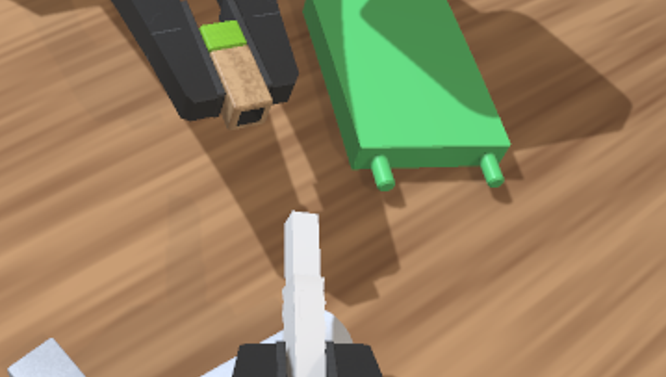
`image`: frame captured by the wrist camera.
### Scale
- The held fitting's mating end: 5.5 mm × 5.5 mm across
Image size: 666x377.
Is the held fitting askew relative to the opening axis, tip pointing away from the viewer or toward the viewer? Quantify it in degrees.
Away, 10°
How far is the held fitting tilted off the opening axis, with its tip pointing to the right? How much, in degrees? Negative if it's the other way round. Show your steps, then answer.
Tip at (301,218)
30 mm back along its center line: (304,357)
If it were straight, that would be at (355,352)
The difference has a component of 49.0 px to the left
At about 5.16 px/mm, that's 49.0 / 5.16 = 9.5 mm
Its rear end leans asin(9.5 / 30) = 18° that way, so its tip points to the right
So: 18
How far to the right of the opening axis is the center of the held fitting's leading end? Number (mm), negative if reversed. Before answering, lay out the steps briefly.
Tip at (301,218), opening at (250,116)
Gap along the axis ≈ 26.3 mm
Pushed straight in, it lands at (256,114)
Its miss has a component of 6.8 px to the right
Scale that way ≈ 4.61 px/mm
Offset = 6.8 / 4.61 = 1.5 mm
So: 1.5
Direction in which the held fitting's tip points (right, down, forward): [0.01, -0.93, 0.36]
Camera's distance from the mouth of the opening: 18.6 cm
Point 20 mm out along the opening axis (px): (283,195)
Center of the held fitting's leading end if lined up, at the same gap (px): (294,221)
